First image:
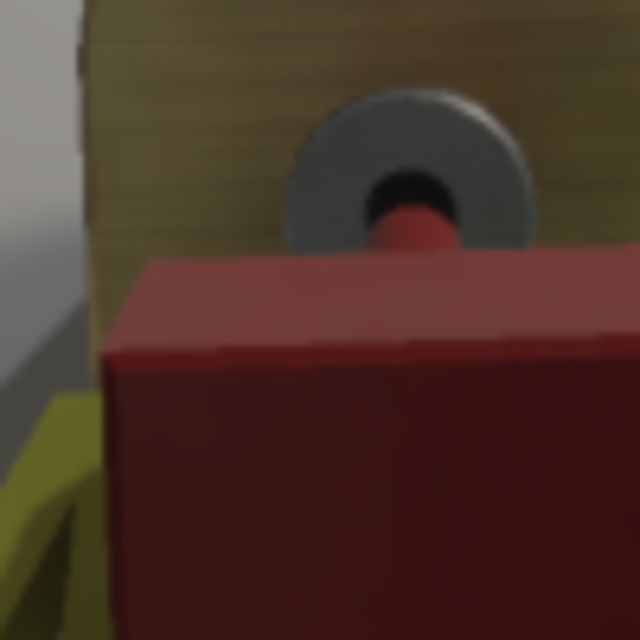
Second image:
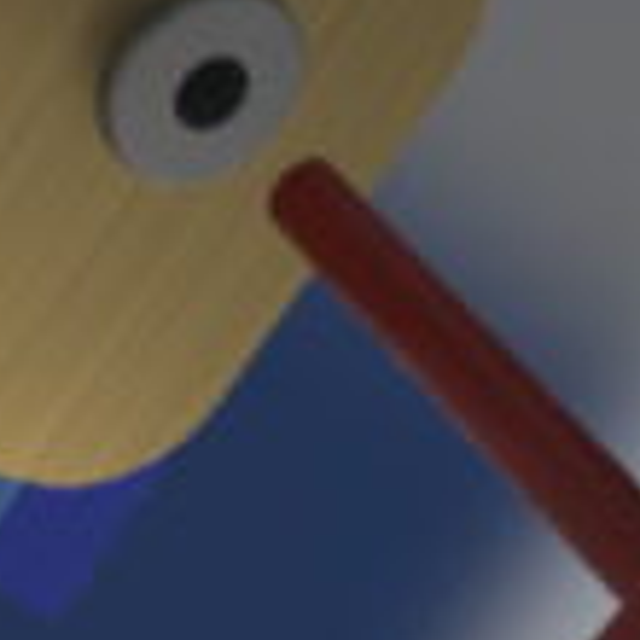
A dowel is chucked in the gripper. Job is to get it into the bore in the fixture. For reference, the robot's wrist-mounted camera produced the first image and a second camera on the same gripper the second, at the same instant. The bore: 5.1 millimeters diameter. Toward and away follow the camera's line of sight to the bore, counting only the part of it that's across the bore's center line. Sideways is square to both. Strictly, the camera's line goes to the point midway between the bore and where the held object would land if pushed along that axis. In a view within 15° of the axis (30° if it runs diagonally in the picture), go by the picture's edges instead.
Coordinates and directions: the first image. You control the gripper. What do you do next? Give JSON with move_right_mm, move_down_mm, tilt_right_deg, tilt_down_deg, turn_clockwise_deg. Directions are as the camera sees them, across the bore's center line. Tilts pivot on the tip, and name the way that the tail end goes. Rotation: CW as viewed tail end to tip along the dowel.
{"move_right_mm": -0.1, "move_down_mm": 0.1, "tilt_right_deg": 0, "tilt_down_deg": 0, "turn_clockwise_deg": 0}

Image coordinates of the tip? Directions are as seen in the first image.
(412,255)

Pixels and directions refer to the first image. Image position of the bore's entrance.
(410,216)

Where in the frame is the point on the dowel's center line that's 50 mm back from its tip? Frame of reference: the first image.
(404,630)

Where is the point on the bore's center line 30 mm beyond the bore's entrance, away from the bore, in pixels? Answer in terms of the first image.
(410,356)

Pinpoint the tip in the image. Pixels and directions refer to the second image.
(303,194)

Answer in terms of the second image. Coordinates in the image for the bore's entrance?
(211,93)

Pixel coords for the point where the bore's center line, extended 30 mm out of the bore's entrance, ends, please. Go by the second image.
(492,396)

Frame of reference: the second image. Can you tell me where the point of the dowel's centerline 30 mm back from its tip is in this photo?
(613,524)

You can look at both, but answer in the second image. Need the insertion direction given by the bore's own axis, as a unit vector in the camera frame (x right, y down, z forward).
[-0.55, -0.65, 0.52]

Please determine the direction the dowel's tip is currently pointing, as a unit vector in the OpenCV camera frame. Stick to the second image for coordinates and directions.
[-0.56, -0.65, 0.52]

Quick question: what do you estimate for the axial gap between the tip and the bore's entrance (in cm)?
1.06 cm

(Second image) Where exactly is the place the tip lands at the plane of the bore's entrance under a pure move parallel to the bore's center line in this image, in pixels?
(212,95)

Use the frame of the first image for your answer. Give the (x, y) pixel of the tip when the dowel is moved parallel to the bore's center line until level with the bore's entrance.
(412,214)

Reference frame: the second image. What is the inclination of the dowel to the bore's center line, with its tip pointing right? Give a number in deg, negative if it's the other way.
0
